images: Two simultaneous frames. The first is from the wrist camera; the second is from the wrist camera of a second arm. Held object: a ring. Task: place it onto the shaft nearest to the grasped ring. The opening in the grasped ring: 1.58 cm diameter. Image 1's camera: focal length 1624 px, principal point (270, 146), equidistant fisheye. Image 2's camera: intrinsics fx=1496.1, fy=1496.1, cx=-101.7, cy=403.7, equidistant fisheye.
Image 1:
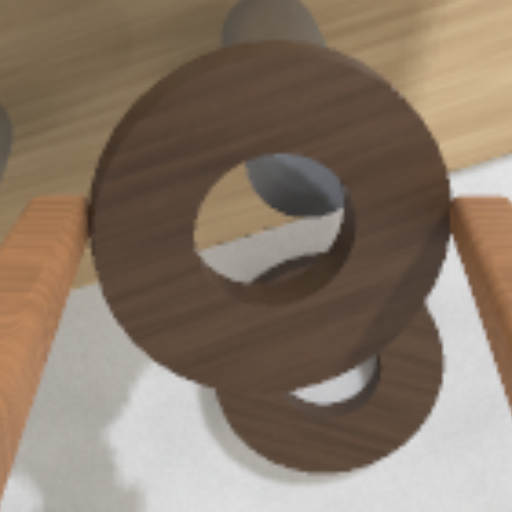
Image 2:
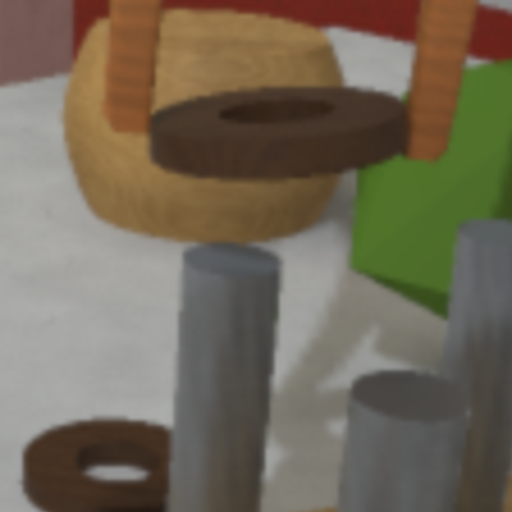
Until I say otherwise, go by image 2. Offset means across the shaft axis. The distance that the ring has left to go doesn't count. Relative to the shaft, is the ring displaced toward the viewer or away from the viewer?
Away from the viewer
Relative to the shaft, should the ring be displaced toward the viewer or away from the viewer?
Toward the viewer
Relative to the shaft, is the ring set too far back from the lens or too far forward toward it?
Too far back from the lens, 2 mm.
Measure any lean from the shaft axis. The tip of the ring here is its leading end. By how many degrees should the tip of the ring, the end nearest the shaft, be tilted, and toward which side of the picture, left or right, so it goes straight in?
7° to the left
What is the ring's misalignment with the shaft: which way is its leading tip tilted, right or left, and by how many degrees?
Right, 7 degrees
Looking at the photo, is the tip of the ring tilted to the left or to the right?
To the right.
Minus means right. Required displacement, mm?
5 mm
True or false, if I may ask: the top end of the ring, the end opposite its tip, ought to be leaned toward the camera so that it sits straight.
True
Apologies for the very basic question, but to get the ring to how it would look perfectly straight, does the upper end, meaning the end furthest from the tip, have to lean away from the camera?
No
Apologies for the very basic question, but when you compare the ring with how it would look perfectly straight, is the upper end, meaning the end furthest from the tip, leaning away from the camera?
Yes
